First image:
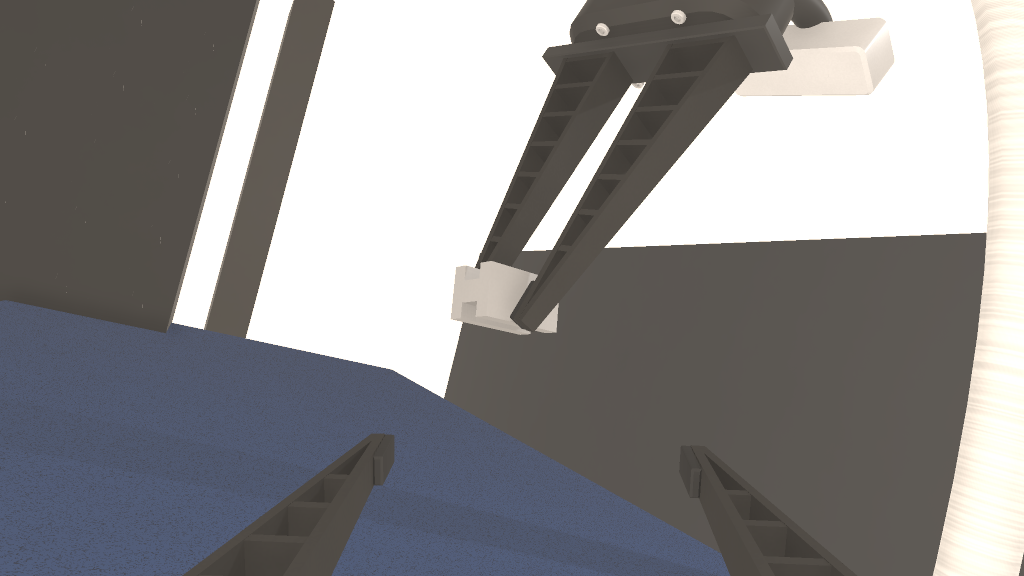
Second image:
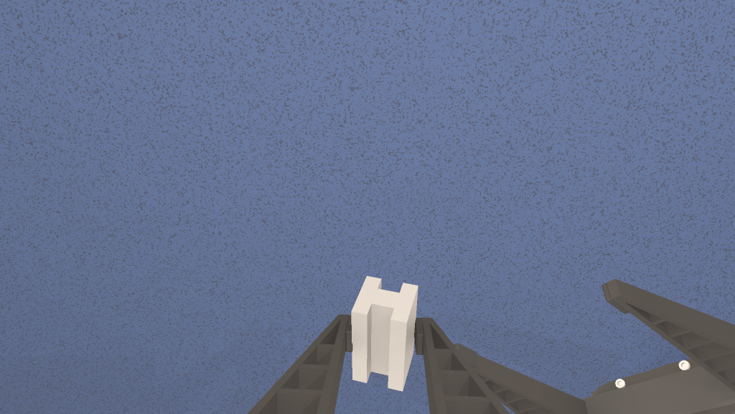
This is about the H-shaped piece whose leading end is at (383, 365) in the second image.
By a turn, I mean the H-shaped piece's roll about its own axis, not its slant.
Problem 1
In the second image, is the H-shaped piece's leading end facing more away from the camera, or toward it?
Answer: away
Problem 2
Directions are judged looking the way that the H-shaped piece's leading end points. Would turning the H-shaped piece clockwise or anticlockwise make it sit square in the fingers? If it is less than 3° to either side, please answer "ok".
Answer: anticlockwise
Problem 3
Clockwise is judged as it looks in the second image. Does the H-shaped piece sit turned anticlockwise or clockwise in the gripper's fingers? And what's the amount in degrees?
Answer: clockwise, 13.0°
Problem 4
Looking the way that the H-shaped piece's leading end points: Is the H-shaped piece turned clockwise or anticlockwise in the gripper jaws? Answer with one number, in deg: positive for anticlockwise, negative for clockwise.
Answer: -13.0
